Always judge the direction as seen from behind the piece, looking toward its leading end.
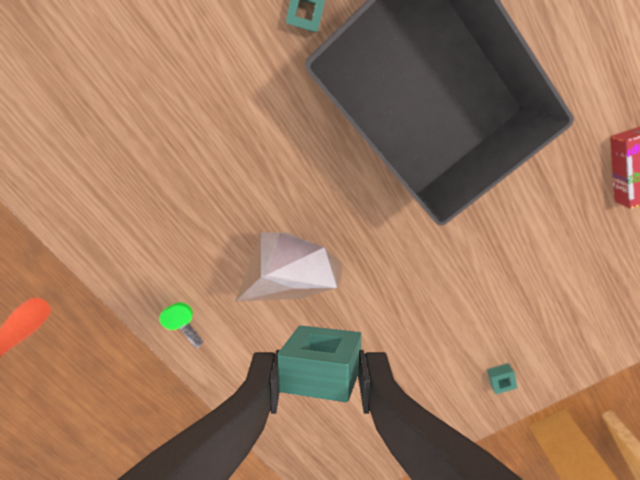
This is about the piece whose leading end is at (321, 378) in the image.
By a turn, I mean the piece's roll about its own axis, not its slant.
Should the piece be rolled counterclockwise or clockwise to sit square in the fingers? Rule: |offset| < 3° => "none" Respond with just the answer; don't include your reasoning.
Counterclockwise

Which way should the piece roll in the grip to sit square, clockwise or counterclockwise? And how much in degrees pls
15° counterclockwise
